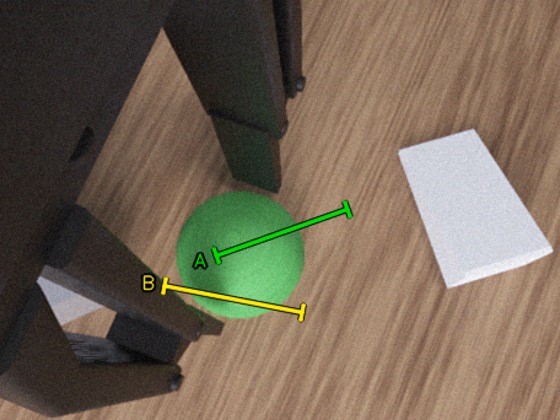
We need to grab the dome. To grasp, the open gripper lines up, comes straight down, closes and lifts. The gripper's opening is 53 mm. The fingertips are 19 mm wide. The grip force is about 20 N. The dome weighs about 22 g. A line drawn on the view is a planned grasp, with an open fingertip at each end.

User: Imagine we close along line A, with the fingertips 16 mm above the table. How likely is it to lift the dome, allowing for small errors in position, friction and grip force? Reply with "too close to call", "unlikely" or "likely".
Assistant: unlikely
